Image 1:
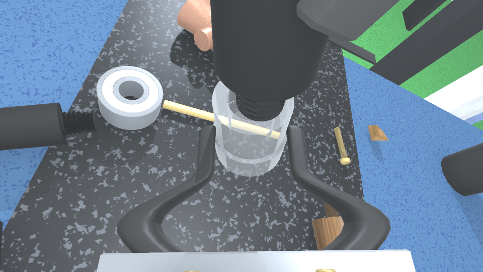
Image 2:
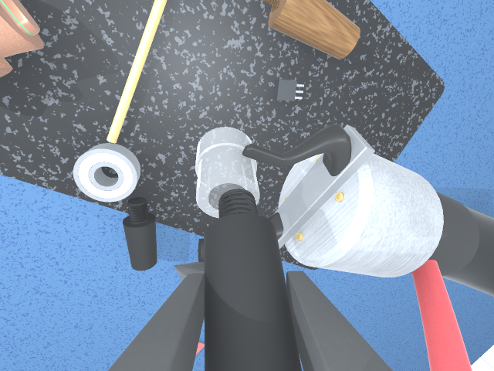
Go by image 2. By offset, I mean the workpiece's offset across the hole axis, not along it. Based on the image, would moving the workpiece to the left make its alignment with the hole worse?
No
